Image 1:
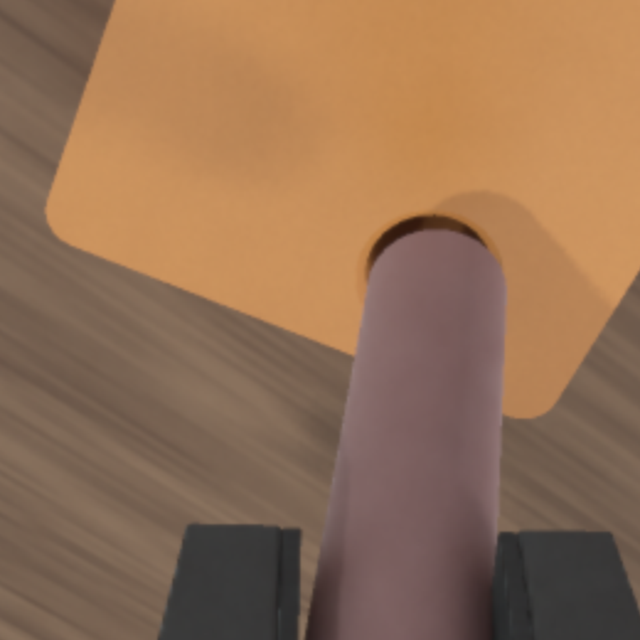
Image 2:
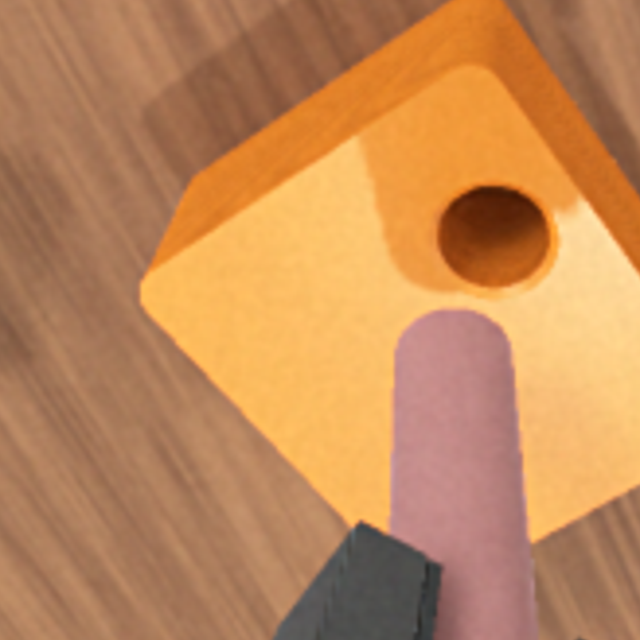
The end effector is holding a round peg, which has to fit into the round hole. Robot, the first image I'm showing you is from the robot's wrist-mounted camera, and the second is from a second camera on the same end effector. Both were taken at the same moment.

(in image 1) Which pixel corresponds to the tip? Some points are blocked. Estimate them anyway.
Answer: x=437, y=285
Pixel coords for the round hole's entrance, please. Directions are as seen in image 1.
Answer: x=428, y=278
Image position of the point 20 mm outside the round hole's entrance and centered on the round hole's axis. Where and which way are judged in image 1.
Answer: x=431, y=358
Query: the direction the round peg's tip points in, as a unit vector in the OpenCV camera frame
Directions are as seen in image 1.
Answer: [0.12, -0.64, 0.76]
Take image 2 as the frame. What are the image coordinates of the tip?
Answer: x=453, y=350
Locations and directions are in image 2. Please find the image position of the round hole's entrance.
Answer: x=493, y=241
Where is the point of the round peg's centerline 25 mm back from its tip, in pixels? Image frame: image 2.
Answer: x=456, y=456
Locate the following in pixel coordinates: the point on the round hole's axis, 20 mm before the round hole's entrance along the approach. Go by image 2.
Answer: x=490, y=305
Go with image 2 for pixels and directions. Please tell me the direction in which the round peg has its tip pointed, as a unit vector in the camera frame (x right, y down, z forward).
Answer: [-0.08, -0.59, 0.80]
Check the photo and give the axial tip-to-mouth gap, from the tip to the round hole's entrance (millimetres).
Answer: 19.0
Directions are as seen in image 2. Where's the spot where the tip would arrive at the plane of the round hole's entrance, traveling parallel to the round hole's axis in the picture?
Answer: x=459, y=288
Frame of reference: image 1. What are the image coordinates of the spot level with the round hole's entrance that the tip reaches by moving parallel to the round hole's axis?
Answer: x=434, y=212
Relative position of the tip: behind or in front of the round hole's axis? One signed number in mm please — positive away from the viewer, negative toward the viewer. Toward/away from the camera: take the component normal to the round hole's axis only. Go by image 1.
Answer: -9.3
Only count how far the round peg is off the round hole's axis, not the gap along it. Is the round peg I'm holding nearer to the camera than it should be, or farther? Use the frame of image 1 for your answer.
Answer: It's nearer than it should be.
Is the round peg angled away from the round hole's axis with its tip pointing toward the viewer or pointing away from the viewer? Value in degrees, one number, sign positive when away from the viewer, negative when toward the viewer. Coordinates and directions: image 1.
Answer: 1
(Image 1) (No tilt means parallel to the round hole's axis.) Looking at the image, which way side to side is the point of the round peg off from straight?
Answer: Right
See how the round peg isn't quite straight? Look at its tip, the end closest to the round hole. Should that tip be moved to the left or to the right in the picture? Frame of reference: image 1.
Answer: Left
